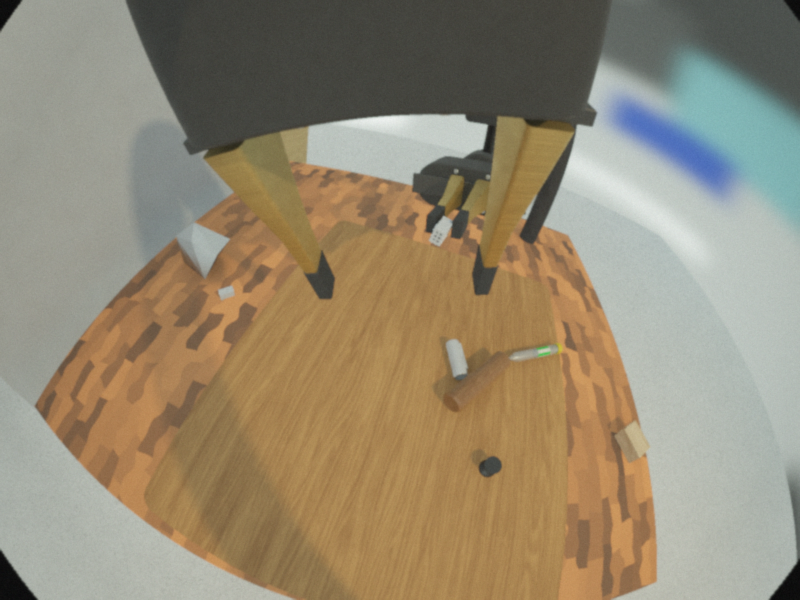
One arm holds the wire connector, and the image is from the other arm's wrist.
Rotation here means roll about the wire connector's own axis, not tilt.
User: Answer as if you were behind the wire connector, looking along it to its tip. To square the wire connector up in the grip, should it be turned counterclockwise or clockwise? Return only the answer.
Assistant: clockwise

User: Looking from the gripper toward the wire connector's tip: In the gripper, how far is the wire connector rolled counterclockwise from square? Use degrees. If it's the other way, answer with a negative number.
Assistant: 18.2

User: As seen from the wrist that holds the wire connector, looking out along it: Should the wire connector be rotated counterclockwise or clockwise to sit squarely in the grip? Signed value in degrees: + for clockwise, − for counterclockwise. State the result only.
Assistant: 18.2
